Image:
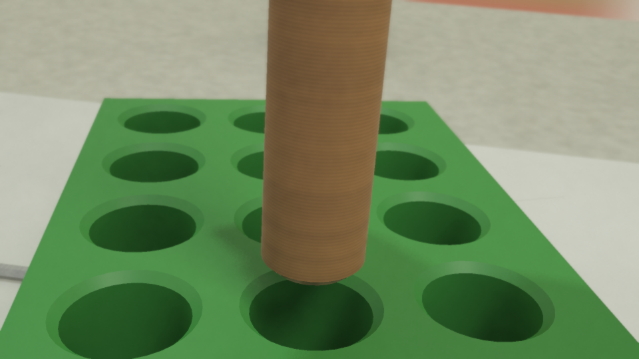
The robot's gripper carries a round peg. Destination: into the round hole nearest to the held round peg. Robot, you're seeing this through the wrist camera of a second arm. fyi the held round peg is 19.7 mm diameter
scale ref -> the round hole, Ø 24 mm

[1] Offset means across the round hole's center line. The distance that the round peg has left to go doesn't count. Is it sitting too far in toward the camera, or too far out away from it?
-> Too far out away from it
